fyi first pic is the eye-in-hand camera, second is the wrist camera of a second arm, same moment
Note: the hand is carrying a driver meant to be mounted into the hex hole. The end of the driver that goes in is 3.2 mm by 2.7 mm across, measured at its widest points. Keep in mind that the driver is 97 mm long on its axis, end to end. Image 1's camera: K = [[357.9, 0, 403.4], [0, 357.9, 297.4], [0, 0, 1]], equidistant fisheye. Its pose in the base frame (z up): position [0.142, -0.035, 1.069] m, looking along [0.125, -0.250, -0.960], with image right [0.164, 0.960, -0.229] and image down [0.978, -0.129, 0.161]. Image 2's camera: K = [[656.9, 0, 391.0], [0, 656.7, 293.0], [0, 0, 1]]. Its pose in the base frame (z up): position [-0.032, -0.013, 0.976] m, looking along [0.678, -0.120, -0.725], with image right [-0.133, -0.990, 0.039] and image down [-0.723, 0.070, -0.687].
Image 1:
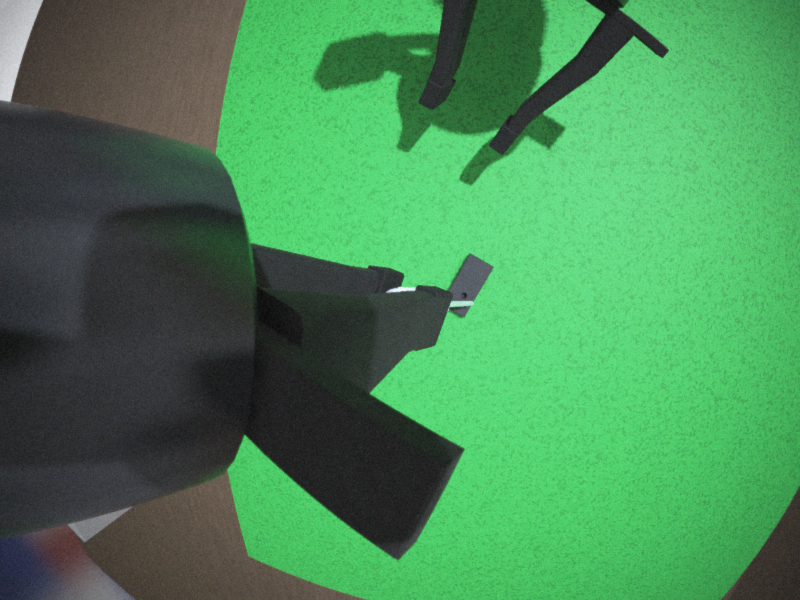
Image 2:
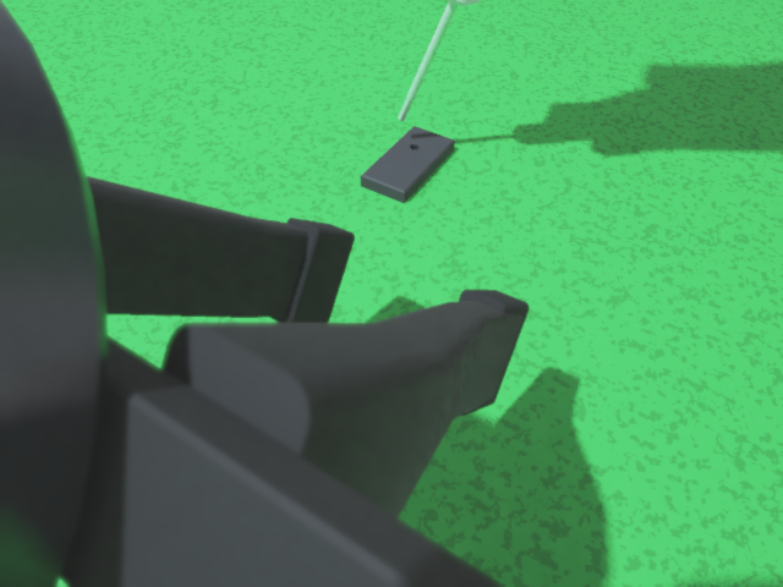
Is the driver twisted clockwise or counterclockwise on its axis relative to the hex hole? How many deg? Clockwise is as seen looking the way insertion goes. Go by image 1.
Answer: Hard to tell from this view: somewhere between 17° clockwise and 33° counterclockwise. A closer look or another angle would help.
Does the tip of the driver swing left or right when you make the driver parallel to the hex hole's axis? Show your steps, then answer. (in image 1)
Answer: Tip at [471, 303]
30 mm back along its center line: [454, 304]
If it were straight, that would be at [469, 312]
The difference has a component of 15.6 px left
At about 1.78 px/mm, that's 15.6 / 1.78 = 8.8 mm
Its tail end leans asin(8.8 / 30) = 17° that way, so its tip points right
Answer: Left
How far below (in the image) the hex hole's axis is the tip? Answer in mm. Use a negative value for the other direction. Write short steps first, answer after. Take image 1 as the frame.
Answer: Tip at [471, 303], hex hole at [463, 295]
Gap along the axis ≈ 9.8 mm
Pushed straight in, it lands at [472, 300]
Its miss has a component of 4.7 px down in the image
Scale that way ≈ 1.49 px/mm
Offset = 4.7 / 1.49 = 3.2 mm
Answer: 3.2
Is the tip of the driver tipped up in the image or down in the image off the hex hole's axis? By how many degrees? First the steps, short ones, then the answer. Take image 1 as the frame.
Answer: Tip at [471, 303]
30 mm back along its center line: [454, 304]
If it were straight, that would be at [469, 312]
The difference has a component of 7.6 px up in the image
At about 1.76 px/mm, that's 7.6 / 1.76 = 4.3 mm
Its tail end leans asin(4.3 / 30) = 8° that way, so its tip points down in the image
Answer: Down, 8°
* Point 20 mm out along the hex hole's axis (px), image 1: [461, 300]
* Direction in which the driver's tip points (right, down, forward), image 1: [0.50, 0.00, 0.87]
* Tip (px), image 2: [401, 118]
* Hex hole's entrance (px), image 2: [415, 146]
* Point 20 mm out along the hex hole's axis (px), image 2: [418, 99]
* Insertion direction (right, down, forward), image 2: [-0.04, 0.69, 0.73]
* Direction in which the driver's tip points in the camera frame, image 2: [-0.32, 0.53, 0.78]
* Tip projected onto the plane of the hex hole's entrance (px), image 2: [400, 141]
